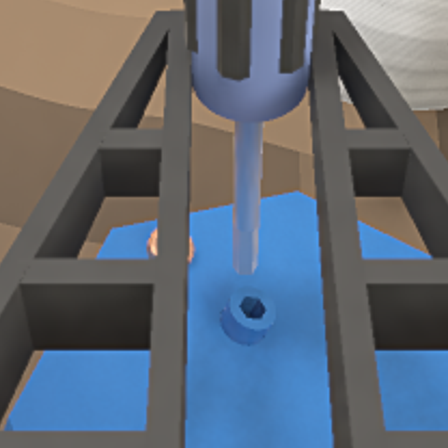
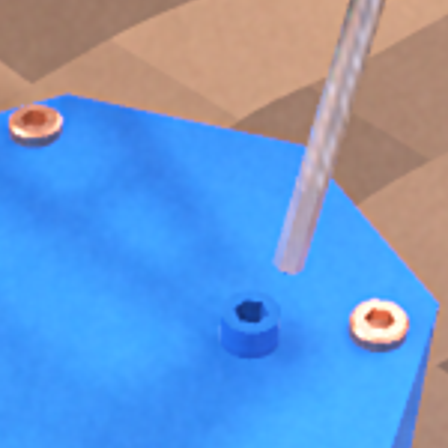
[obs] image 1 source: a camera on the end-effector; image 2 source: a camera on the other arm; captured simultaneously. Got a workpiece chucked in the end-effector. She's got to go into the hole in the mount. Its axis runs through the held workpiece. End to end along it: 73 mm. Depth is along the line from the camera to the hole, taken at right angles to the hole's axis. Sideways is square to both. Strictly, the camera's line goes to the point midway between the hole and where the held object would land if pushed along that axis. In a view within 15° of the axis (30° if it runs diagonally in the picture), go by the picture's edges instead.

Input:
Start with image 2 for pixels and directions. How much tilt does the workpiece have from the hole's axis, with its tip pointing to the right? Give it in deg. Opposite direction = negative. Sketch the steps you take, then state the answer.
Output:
Tip at (287, 267)
30 mm back along its center line: (365, 7)
If it were straight, that would be at (306, 32)
The difference has a component of 58.9 px to the right
At about 10.29 px/mm, that's 58.9 / 10.29 = 5.7 mm
Its upper end leans asin(5.7 / 30) = 11° that way, so its tip points to the left
Answer: -11
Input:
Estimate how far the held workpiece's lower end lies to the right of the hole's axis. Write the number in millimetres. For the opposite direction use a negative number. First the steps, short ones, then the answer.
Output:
Tip at (287, 267), hole at (251, 311)
Gap along the axis ≈ 6.0 mm
Pushed straight in, it lands at (284, 307)
Its miss has a component of 32.5 px to the right
Scale that way ≈ 8.76 px/mm
Offset = 32.5 / 8.76 = 3.7 mm
Answer: 3.7
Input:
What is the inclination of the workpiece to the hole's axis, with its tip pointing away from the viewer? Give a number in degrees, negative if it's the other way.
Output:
-14
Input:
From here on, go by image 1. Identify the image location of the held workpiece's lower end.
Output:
(244, 266)
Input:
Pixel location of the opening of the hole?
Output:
(252, 307)
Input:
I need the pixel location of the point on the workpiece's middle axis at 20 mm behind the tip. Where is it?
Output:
(247, 171)
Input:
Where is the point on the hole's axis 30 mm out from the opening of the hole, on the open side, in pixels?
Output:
(332, 174)
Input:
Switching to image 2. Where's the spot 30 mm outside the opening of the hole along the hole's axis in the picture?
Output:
(264, 89)
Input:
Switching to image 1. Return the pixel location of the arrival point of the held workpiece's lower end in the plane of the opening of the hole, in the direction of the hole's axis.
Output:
(231, 290)
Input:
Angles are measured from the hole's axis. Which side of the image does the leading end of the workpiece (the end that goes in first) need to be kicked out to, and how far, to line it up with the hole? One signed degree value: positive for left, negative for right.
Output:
16°
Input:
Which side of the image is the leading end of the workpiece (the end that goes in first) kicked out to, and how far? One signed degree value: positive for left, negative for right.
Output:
-16°
